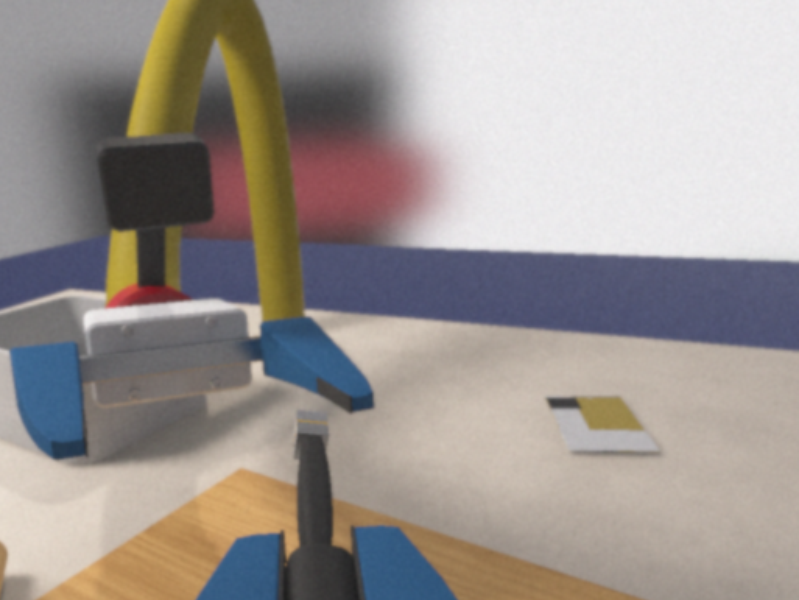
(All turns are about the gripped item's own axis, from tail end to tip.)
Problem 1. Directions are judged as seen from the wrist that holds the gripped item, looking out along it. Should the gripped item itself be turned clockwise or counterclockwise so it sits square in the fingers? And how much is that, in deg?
counterclockwise, 11 deg
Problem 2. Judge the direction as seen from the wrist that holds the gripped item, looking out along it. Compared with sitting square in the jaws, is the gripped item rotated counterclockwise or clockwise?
clockwise
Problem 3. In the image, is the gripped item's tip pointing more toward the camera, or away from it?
away
